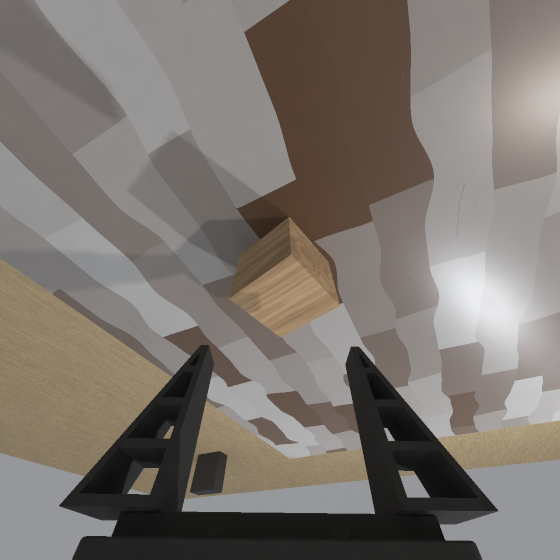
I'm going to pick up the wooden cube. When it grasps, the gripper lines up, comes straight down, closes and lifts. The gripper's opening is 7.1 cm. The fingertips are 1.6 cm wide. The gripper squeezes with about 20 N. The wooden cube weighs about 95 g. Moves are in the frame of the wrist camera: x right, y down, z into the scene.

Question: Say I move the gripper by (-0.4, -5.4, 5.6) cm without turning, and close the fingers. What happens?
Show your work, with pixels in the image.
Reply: Open fingertips: (227, 259) and (321, 260)
Their height above the table: 2.1 cm
Way in: a finger hits the wooden cube at (331, 296).
Answer: A finger hits the wooden cube on the way in.

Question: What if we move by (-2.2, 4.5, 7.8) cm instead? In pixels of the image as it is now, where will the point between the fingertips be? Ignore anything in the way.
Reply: (253, 378)

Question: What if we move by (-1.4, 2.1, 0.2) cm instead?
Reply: (253, 393)

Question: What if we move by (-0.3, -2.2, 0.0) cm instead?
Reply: (273, 312)

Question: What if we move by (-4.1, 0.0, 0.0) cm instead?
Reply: (201, 355)
